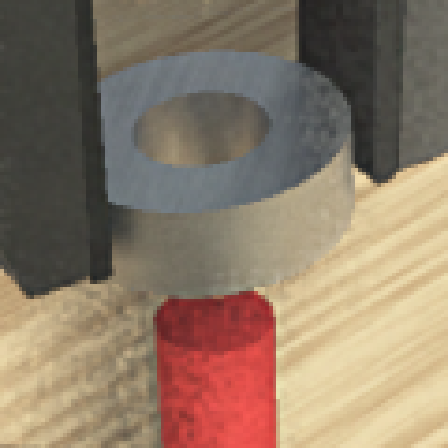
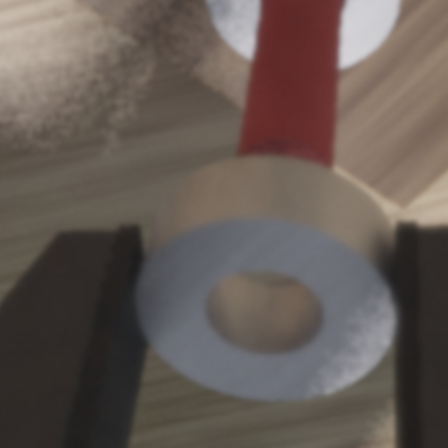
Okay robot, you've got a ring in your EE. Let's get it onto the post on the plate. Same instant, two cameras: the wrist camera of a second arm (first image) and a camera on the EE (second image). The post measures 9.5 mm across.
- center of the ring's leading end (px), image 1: (208, 214)
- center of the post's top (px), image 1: (214, 317)
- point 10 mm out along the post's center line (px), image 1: (209, 208)
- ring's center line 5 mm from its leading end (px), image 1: (203, 158)
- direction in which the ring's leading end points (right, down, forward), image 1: [0.11, 0.73, 0.68]
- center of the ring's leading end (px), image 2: (275, 246)
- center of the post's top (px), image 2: (283, 175)
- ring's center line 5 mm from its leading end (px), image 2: (268, 290)
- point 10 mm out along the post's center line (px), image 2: (275, 254)
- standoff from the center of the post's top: 9.3 mm
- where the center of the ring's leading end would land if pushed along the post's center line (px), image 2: (283, 173)
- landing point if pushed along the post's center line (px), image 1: (212, 316)

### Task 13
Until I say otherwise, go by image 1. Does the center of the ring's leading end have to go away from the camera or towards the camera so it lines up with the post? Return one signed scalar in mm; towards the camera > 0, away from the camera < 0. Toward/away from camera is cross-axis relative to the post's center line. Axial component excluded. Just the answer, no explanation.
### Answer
0.2

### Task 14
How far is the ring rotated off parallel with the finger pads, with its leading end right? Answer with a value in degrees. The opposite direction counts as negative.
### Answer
3

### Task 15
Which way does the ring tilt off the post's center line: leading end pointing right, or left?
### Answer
right

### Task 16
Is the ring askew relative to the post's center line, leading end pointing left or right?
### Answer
right
